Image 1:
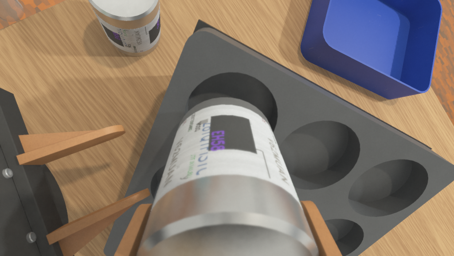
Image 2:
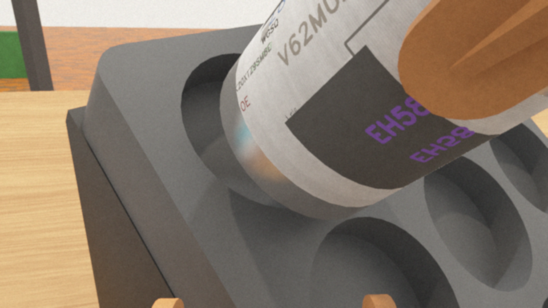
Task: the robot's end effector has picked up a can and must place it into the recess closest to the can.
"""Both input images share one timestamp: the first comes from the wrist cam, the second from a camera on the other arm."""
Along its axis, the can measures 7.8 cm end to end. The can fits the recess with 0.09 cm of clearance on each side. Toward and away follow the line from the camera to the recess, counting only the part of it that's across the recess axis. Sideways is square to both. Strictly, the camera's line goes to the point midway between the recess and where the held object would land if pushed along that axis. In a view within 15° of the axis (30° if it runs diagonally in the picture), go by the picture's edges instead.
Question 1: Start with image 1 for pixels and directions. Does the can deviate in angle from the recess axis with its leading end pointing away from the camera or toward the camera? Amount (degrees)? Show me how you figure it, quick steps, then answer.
If it were straight, the can would be seen about 31° from end-on
It's seen about 34° from end-on
Its back end leans 34 - 31 = 3° away from the camera, so its leading end points toward the camera
So: 3 degrees toward
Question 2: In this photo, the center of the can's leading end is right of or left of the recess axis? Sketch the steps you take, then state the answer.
Leading end at (224, 139), recess at (231, 118)
Gap along the axis ≈ 10.1 mm
Pushed straight in, it lands at (224, 131)
Its miss has a component of 7.3 px left
Scale that way ≈ 1.53 px/mm
Offset = 7.3 / 1.53 = 4.8 mm
So: left
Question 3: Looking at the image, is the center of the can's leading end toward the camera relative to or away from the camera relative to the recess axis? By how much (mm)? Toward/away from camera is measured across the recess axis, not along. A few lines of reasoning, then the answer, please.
Image 1: leading end at (224, 139), recess at (231, 118)
Image 2: leading end at (302, 133), recess at (268, 124)
Let g be the gap along the axis, d the offset away from image 1's camera, and s the offset to the right in image 1
s ≈ -4.7 mm
In image 1 it looks 12.5 mm out along the axis: 0.43 g + 0.9 d + 0.04 s = 12.5
In image 2 it looks 4.8 mm out along the axis: 0.71 g + 0.1 d + 0.69 s = 4.8
Solving: g = 10.0 mm, d = 9.3 mm
So: 9.3 mm away
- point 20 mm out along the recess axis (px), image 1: (232, 134)
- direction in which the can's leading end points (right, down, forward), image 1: [-0.02, -0.51, 0.86]
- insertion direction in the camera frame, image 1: [-0.02, -0.47, 0.88]
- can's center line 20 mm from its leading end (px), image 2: (344, 96)
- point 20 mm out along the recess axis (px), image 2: (300, 87)
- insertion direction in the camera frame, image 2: [-0.48, 0.49, 0.73]
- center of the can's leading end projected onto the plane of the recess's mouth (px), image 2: (286, 149)
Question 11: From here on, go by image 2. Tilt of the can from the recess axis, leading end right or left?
left
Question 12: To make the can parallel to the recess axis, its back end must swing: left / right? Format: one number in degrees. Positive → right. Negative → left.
-3
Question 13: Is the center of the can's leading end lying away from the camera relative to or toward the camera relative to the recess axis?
toward
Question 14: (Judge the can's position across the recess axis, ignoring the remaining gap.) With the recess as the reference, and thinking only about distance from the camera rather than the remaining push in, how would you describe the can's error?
Closer to the camera than the target
